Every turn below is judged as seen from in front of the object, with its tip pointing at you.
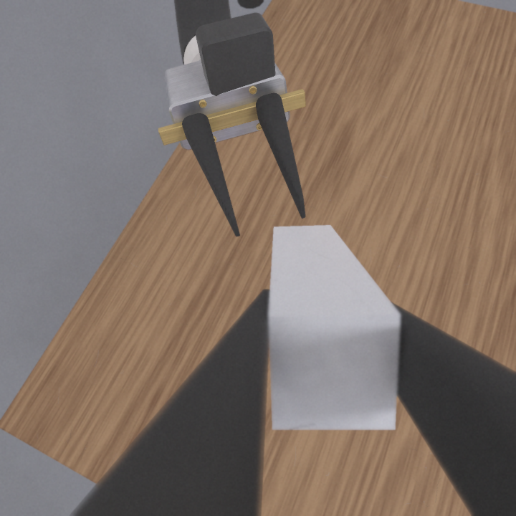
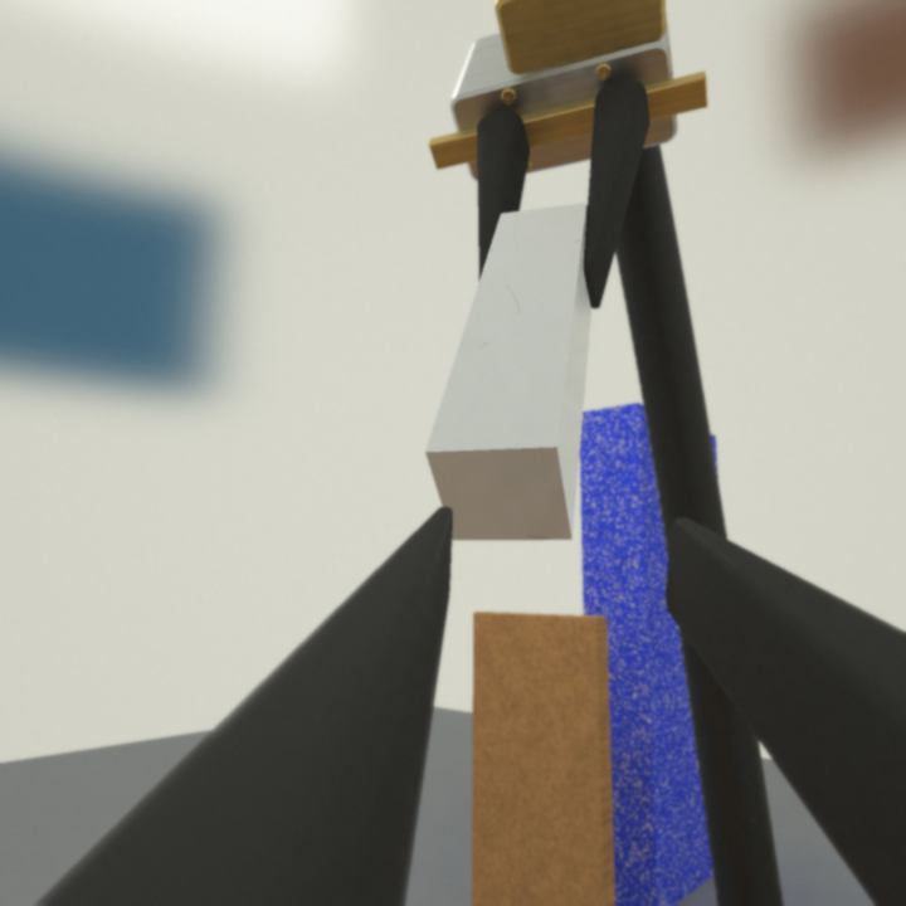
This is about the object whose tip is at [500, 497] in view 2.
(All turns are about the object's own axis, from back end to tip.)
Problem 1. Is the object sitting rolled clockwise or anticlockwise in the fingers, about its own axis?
Clockwise
